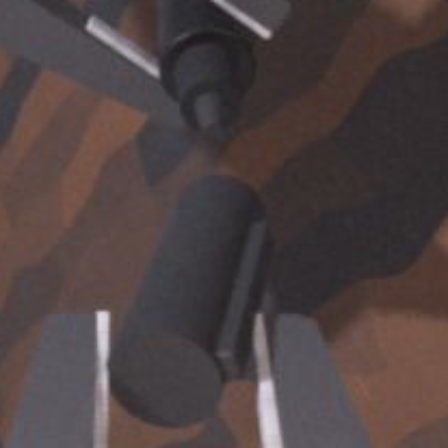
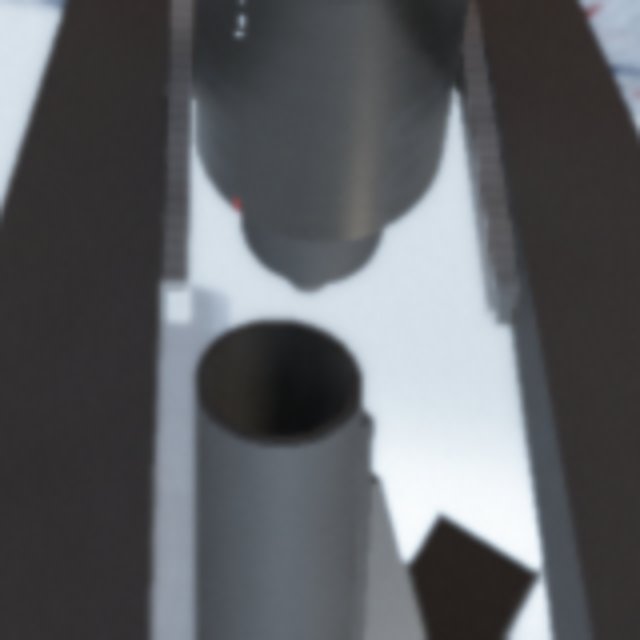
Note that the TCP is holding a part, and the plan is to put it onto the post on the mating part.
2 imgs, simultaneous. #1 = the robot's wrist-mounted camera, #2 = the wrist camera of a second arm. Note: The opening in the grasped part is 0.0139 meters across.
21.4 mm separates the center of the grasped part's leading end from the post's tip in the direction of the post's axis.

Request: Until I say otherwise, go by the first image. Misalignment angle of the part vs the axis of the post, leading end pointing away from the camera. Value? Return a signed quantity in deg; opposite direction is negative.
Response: 12
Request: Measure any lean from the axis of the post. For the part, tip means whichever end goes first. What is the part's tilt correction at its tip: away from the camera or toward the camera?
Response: The tip needs 12° toward the camera.
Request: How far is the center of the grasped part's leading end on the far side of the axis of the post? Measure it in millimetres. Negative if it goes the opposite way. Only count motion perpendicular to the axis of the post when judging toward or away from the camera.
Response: 2
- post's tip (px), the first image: (213, 132)
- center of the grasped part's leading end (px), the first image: (220, 214)
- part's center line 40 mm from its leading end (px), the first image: (172, 352)
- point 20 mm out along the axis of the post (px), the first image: (220, 199)
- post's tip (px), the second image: (307, 272)
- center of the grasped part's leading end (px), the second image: (278, 377)
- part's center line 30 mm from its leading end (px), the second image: (274, 596)
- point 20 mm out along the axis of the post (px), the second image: (299, 382)
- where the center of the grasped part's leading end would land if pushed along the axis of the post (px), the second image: (286, 260)
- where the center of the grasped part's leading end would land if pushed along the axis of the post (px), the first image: (212, 141)
